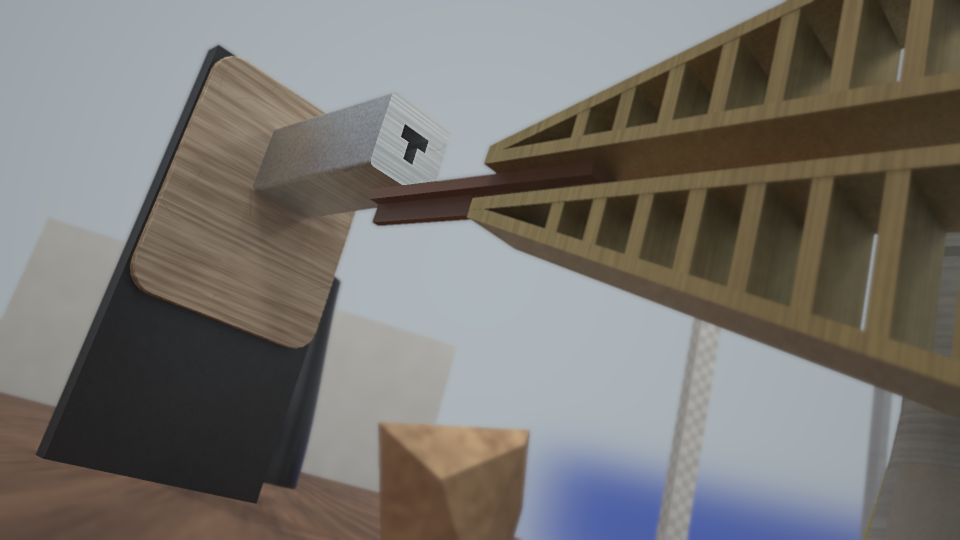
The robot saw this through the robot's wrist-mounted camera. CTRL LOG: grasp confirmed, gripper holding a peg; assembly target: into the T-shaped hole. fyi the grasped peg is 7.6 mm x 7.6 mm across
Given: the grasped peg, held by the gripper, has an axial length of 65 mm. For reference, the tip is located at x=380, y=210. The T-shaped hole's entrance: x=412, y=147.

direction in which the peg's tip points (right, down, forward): [-0.71, 0.00, 0.71]
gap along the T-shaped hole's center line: 2.3 mm
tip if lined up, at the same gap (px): x=418, y=145
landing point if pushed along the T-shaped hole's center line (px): x=374, y=211
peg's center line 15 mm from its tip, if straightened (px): x=420, y=204
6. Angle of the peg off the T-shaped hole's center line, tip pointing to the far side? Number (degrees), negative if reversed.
1
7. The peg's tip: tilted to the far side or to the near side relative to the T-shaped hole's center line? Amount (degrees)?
far side, 1°
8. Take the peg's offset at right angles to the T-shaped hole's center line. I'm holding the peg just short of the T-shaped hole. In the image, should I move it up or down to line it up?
up
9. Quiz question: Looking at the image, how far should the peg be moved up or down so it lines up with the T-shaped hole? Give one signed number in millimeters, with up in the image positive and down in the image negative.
+13.9 mm
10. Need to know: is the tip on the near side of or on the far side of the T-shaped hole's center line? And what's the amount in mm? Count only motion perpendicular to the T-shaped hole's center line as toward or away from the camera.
near side, 16.3 mm
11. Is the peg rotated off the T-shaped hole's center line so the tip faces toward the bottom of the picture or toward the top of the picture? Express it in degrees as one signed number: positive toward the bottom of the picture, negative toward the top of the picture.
-2
